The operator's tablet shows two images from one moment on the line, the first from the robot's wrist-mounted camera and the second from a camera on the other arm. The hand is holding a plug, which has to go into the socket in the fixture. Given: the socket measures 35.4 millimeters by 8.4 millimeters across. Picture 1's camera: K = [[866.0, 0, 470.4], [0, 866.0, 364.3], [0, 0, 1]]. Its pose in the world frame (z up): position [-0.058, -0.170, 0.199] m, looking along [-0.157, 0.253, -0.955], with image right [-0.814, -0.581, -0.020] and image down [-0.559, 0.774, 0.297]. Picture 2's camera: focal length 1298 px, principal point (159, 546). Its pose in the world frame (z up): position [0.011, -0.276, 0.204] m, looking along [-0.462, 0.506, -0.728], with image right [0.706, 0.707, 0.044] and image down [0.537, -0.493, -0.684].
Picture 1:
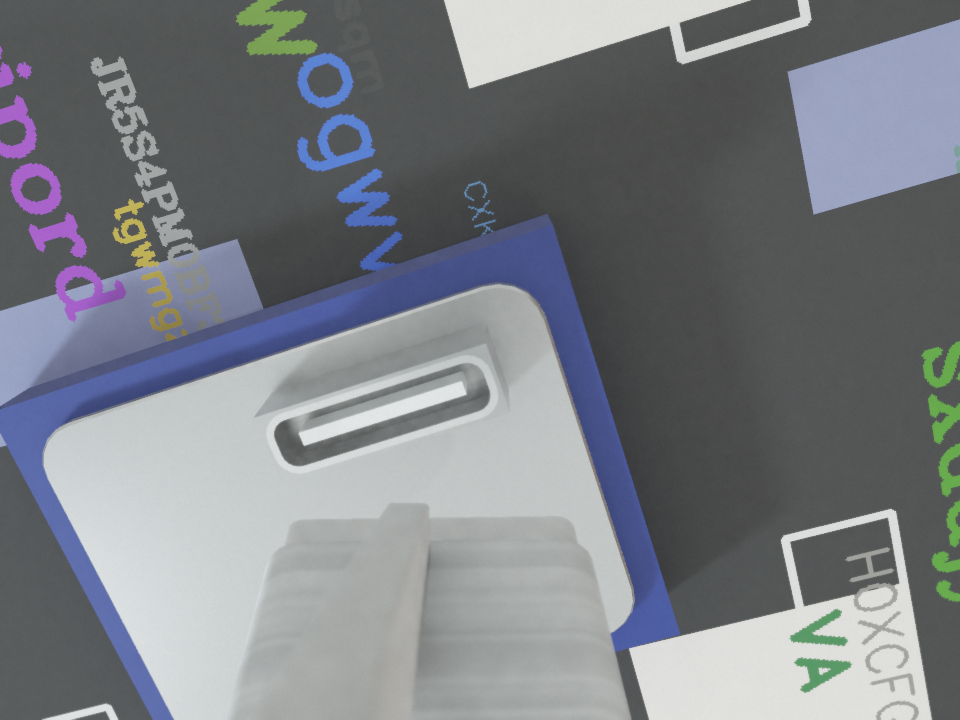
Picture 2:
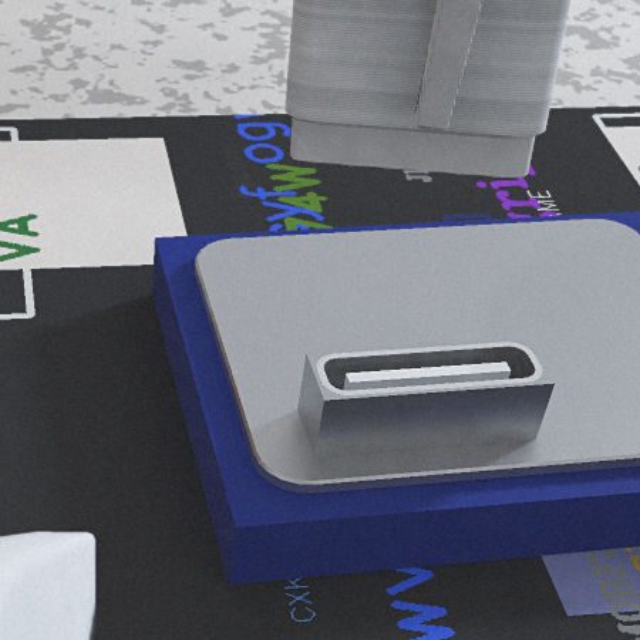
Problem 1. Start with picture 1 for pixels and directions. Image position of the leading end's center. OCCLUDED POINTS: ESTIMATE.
(431, 542)
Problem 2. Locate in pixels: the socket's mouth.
(381, 415)
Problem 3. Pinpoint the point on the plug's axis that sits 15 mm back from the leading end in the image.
(430, 632)
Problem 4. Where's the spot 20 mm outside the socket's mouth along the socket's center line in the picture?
(363, 467)
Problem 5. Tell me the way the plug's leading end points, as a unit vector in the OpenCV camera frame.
[-0.03, -0.45, 0.89]
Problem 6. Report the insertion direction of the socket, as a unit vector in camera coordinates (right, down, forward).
[0.02, -0.30, 0.95]
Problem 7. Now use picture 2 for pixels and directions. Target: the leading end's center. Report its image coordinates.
(407, 161)
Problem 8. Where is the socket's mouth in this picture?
(429, 368)
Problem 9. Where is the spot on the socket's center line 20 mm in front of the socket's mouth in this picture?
(455, 266)
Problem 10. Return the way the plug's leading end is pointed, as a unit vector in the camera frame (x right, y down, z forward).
[-0.02, 0.80, 0.60]
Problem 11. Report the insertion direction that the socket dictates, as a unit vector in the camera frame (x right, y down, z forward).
[-0.04, 0.68, 0.73]
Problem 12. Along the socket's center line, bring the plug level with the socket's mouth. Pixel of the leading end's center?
(369, 347)
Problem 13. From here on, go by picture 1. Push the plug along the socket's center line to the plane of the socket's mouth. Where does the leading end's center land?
(445, 435)
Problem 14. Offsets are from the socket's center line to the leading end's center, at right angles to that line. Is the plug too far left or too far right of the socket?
right
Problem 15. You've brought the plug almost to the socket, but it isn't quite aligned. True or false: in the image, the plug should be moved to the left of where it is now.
True
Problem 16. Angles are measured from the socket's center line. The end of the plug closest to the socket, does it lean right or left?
It leans left.
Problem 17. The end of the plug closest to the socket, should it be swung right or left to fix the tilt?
It should be swung right.
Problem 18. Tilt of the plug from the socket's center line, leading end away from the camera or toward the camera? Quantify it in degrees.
Toward, 8.8°
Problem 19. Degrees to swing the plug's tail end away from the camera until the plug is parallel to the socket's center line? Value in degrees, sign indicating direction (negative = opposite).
-8.8
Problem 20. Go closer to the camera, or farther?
Closer.
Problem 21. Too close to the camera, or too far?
Too far.
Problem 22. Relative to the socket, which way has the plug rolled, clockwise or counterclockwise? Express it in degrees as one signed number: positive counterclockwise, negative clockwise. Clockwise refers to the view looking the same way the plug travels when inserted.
-19.2
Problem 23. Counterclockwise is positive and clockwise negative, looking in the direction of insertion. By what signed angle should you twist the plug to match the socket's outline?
+19.2°
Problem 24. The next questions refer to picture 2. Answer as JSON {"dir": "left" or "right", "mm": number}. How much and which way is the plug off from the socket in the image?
{"dir": "left", "mm": 10}
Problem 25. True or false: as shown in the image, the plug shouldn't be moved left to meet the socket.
True
